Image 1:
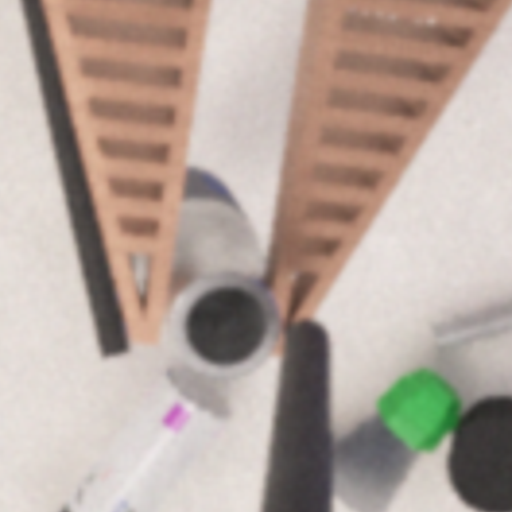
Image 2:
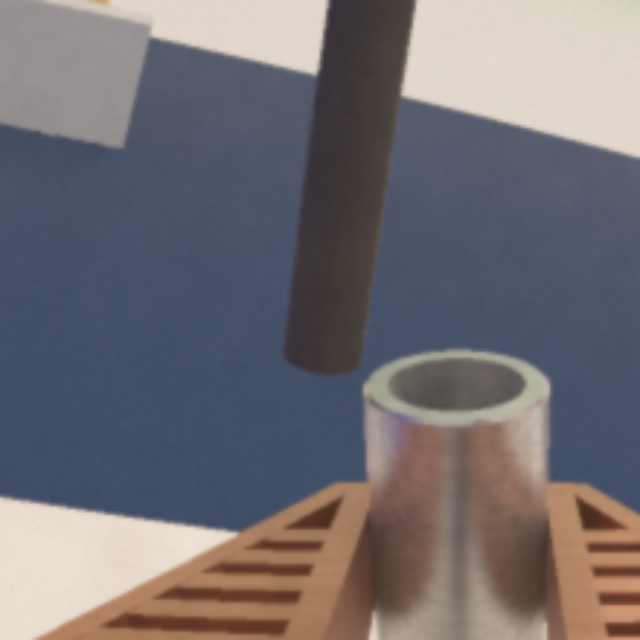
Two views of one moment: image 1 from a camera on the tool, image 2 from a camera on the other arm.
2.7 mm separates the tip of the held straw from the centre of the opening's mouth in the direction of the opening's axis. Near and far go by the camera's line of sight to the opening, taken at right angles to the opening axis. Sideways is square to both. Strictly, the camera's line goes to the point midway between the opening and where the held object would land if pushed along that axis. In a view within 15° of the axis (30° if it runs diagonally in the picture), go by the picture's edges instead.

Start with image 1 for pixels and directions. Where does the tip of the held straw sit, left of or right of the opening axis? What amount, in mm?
11.2 mm right

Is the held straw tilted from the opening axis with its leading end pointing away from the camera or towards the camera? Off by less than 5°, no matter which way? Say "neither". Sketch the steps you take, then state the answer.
If it were straight, the held straw would be seen about 18° from end-on
It's seen about 11° from end-on
Its back end leans 18 - 11 = 7° towards the camera, so its leading end points away from the camera
=> Away

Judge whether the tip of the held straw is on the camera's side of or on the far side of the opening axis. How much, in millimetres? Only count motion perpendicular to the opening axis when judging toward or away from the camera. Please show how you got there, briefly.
Image 1: leading end at (306,341), opening at (226,326)
Image 2: leading end at (322,356), opening at (456,383)
Let g be the gap along the axis, d the offset away from image 1's camera, and s the offset to the right in image 1
s ≈ 11.2 mm
In image 1 it looks 7.8 mm out along the axis: 0.27 g + 0.96 d - 0.07 s = 7.8
In image 2 it looks 2.9 mm out along the axis: 0.92 g + 0.33 d - 0.2 s = 2.9
Solving: g = 2.6 mm, d = 8.2 mm
=> 8.2 mm to the far side

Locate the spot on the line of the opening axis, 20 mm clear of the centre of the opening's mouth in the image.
(239,357)

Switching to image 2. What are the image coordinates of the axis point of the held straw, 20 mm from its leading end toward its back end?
(346,172)

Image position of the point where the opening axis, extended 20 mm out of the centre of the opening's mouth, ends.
(454,194)

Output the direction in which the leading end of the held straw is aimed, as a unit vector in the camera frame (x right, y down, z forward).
[-0.17, 0.91, 0.38]

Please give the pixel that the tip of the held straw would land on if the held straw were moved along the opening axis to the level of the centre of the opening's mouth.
(323,380)

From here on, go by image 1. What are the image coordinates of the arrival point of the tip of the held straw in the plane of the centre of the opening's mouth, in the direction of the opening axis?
(304,337)

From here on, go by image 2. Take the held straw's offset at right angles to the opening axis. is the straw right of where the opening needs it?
no

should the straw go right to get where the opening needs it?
yes

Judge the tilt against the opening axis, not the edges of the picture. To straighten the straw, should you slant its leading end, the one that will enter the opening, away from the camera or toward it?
toward

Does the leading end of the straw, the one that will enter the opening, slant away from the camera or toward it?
away
